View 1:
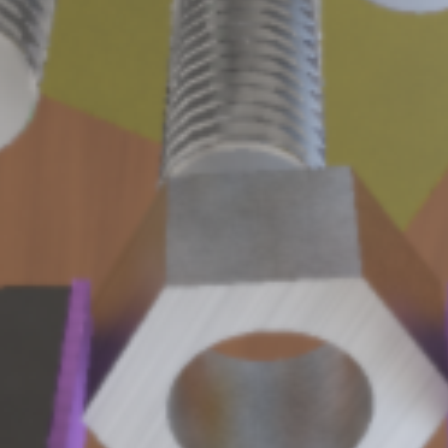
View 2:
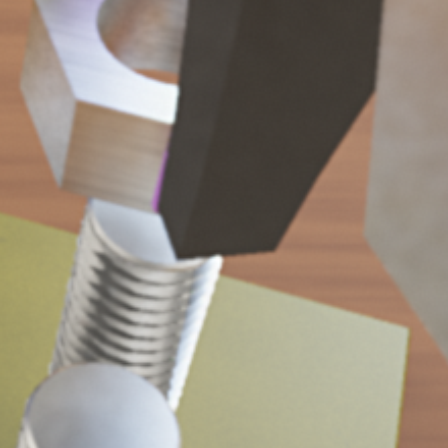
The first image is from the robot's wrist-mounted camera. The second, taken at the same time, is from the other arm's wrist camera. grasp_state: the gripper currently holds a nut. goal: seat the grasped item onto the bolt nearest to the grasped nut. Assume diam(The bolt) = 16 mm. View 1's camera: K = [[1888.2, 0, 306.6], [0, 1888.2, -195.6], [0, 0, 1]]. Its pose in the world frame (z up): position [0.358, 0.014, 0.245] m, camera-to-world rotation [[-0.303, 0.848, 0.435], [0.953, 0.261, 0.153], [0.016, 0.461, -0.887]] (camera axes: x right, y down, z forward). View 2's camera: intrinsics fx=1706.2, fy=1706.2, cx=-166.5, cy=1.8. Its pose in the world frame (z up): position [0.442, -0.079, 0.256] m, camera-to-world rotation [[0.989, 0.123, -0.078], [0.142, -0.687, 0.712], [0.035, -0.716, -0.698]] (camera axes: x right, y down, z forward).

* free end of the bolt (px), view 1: (241, 212)
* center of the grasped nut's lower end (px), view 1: (265, 288)
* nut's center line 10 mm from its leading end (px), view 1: (269, 375)
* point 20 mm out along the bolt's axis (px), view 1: (238, 373)
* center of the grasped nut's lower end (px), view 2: (155, 123)
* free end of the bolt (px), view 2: (158, 210)
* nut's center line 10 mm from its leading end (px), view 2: (171, 55)
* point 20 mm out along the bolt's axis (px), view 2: (192, 85)
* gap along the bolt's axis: 12.0 mm
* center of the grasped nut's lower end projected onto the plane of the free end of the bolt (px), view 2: (137, 196)
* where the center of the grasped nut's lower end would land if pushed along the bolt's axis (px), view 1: (266, 197)

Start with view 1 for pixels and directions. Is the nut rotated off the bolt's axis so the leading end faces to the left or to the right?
left

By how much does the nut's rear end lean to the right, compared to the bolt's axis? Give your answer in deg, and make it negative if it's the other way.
1.7

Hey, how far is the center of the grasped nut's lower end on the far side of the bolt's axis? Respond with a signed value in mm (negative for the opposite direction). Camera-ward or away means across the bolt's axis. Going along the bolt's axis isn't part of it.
-1.8

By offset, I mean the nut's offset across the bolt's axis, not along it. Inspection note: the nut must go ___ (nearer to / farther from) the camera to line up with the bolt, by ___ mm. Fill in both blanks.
Farther from, 1.8 mm

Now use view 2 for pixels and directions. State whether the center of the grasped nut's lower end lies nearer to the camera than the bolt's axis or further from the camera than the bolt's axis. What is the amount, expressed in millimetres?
further, 1.1 mm

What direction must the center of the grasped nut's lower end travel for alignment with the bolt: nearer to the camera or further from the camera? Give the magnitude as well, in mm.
nearer, 1.1 mm
